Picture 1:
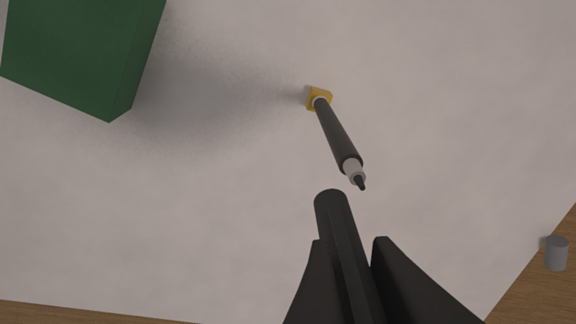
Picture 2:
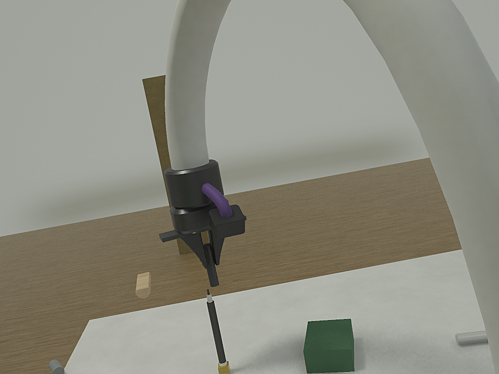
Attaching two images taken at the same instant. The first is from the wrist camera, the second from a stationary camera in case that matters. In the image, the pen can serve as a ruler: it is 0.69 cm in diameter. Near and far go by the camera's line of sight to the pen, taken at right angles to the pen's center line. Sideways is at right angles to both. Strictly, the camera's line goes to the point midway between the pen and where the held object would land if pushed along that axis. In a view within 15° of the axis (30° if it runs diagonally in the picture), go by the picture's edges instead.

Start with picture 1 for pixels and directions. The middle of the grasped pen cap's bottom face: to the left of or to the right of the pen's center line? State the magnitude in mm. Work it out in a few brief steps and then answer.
Leading end at (330, 201), pen at (362, 188)
Gap along the axis ≈ 0.8 mm
Pushed straight on, it lands at (329, 200)
Its miss has a component of 34.9 px to the left
Scale that way ≈ 2.86 px/mm
Offset = 34.9 / 2.86 = 12.2 mm
=> left, 12.2 mm
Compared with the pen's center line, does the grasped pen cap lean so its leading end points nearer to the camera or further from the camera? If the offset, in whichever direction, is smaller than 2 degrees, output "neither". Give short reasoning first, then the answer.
If it were straight, the grasped pen cap would be seen about 35° from end-on
It's seen about 41° from end-on
Its rear end leans 41 - 35 = 6° further from the camera, so its leading end points nearer to the camera
=> nearer
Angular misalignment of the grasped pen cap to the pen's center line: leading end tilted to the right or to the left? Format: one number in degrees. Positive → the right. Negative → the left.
2
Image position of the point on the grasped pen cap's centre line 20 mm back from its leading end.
(340, 244)
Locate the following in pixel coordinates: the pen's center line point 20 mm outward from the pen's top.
(380, 223)
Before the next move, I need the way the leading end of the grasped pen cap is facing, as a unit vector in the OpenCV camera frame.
[-0.04, -0.53, 0.85]
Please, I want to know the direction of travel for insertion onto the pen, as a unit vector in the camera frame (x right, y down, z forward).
[-0.04, -0.44, 0.90]
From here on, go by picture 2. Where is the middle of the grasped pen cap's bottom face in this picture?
(214, 285)
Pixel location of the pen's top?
(207, 289)
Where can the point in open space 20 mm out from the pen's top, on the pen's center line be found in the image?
(204, 275)
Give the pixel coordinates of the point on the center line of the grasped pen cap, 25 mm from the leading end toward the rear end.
(211, 267)
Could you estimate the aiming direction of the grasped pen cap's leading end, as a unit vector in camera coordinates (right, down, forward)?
[0.20, 0.97, 0.12]
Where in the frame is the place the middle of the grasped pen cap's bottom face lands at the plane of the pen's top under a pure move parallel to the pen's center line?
(215, 285)
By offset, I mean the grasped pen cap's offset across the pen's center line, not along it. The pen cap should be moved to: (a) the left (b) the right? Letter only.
a
